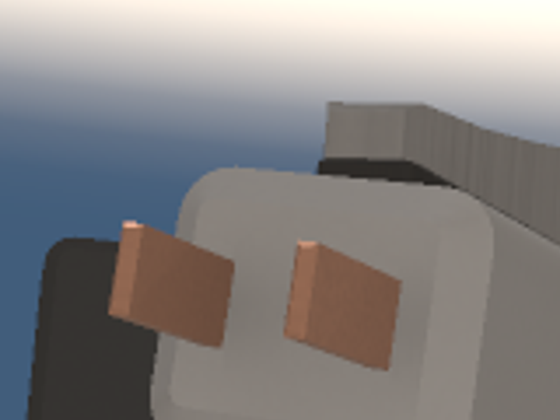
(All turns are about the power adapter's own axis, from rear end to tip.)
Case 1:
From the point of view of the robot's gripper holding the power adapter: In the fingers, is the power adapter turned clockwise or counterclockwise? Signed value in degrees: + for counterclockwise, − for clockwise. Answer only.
+4
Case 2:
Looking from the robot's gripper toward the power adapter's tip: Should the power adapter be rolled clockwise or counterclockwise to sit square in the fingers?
Clockwise
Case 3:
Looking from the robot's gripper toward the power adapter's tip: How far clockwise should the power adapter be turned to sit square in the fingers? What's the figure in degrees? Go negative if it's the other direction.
+4
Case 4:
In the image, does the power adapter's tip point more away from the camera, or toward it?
Toward
